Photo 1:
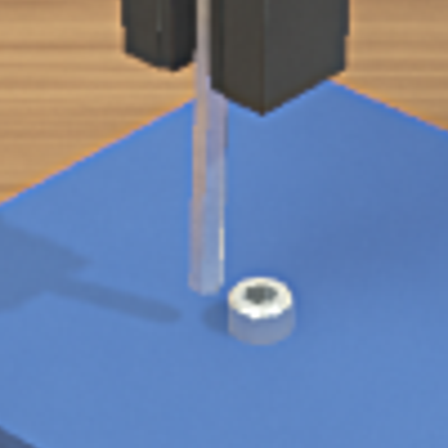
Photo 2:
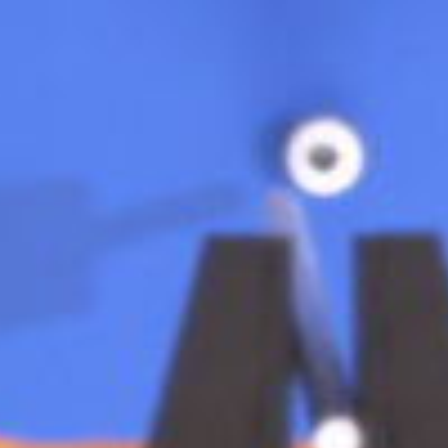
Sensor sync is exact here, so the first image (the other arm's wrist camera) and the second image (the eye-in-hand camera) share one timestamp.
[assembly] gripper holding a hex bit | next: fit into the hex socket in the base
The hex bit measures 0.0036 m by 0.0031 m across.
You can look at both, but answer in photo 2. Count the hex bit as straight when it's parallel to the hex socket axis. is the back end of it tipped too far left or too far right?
right

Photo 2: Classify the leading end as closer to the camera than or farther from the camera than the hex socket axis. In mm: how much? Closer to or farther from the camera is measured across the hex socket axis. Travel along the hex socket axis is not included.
farther, 4 mm

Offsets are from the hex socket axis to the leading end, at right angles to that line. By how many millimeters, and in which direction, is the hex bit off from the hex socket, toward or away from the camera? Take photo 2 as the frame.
4 mm away from the camera

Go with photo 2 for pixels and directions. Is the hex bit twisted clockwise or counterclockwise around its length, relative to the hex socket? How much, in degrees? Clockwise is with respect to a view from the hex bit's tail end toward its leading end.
Unclear from this view: somewhere between 10 degrees clockwise and 18 degrees counterclockwise. A closer look or another angle would help.

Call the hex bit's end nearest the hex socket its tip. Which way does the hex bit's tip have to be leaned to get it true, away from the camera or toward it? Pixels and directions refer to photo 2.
Away

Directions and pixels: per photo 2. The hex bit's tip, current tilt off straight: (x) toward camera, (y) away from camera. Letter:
x

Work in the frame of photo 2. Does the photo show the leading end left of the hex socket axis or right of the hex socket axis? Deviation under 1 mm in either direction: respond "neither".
left

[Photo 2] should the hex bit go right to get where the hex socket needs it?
yes
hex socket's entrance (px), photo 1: (260, 294)
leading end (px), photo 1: (205, 285)
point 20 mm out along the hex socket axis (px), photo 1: (259, 131)
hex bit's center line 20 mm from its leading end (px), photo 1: (210, 133)
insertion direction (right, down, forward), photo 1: [-0.02, 0.84, 0.54]
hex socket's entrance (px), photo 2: (324, 158)
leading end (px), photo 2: (279, 204)
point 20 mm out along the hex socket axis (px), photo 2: (324, 229)
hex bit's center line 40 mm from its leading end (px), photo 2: (325, 392)
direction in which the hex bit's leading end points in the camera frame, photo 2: [-0.11, -0.37, 0.92]
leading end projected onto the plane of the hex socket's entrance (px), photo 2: (279, 200)
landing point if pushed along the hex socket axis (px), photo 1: (205, 295)
